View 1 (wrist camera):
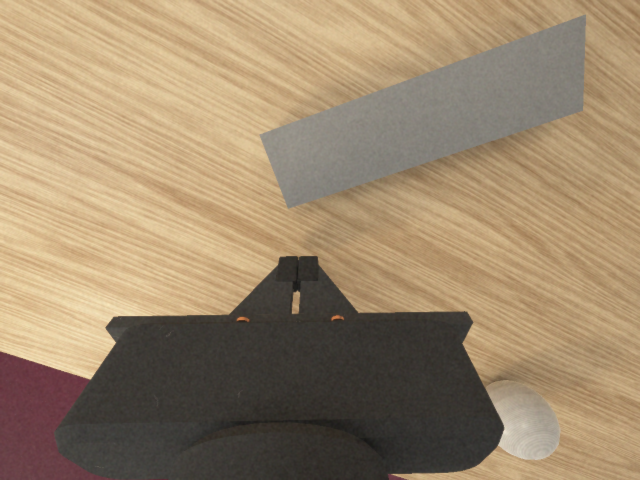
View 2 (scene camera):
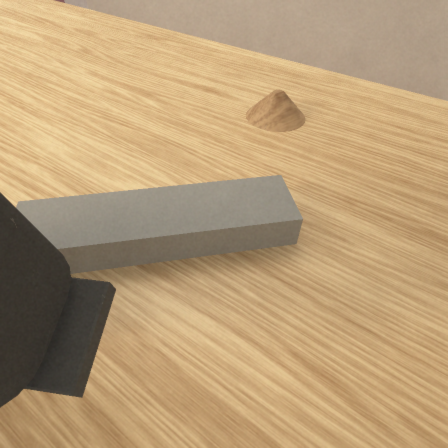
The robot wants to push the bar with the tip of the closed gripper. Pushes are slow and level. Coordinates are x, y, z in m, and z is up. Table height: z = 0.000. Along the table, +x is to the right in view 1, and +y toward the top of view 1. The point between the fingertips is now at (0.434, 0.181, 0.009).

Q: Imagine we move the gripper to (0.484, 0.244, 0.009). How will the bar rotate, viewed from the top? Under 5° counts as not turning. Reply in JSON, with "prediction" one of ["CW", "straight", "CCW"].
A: {"prediction": "CW"}

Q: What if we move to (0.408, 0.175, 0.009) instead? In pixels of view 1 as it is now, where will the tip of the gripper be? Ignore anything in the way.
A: (250, 271)
